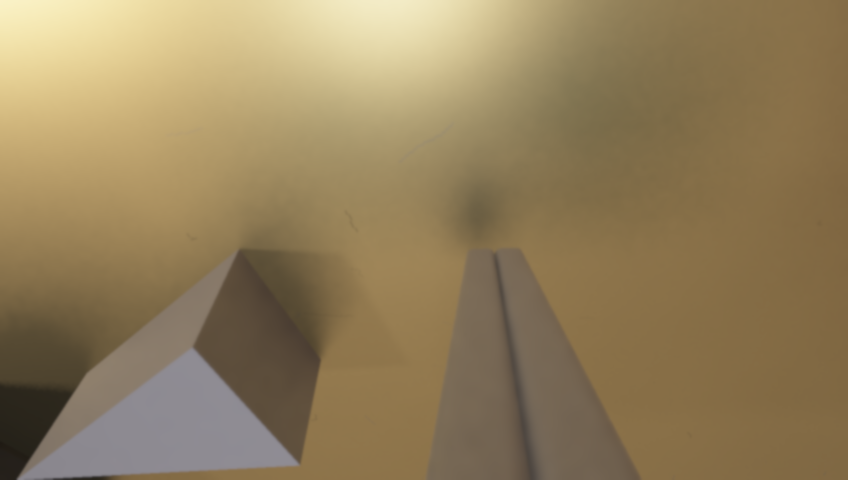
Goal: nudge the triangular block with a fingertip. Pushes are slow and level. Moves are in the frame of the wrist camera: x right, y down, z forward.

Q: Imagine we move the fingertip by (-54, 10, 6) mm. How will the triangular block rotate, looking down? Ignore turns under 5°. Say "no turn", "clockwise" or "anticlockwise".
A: anticlockwise

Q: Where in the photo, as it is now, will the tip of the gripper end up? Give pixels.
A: (179, 336)

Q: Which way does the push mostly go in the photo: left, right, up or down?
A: left

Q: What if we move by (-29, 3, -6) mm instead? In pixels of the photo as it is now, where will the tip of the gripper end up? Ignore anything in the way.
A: (305, 305)

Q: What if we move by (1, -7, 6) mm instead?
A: (491, 237)
